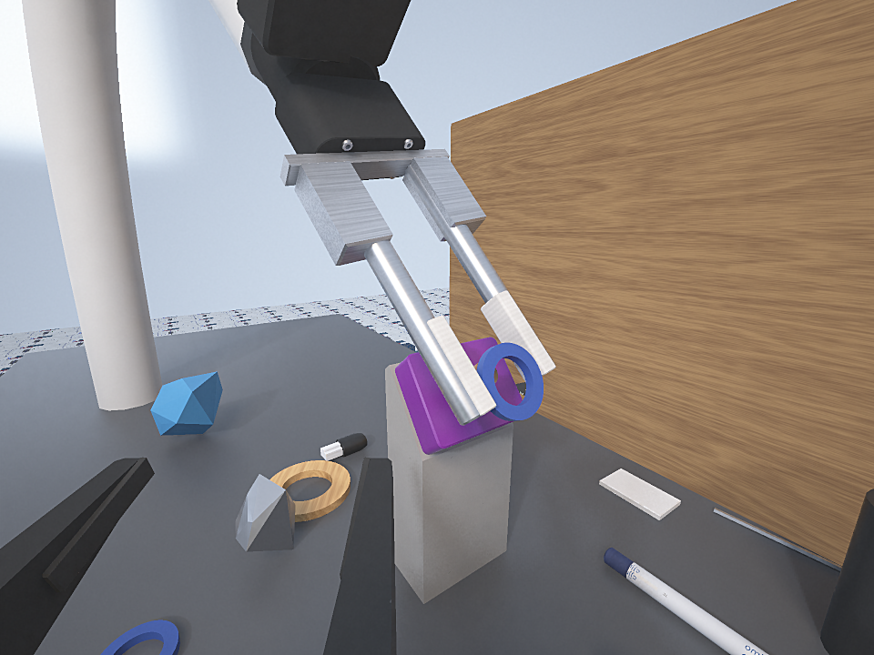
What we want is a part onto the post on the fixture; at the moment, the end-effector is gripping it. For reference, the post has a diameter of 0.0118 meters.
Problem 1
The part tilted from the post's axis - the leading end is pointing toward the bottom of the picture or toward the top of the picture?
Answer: Up
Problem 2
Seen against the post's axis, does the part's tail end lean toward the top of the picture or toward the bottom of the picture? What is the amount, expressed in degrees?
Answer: 8° down
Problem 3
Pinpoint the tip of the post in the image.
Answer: (487, 372)
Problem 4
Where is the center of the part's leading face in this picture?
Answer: (507, 382)
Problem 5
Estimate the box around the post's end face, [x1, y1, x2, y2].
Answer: [475, 360, 497, 385]
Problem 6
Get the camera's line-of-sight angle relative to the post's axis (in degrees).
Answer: 41
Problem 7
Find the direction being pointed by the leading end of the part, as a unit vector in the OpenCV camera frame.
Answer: [-0.49, 0.29, 0.82]
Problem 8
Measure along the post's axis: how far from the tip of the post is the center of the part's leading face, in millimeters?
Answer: 8 mm
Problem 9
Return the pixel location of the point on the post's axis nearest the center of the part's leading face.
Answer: (498, 366)
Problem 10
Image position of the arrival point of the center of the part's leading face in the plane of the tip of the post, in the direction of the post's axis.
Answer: (495, 388)
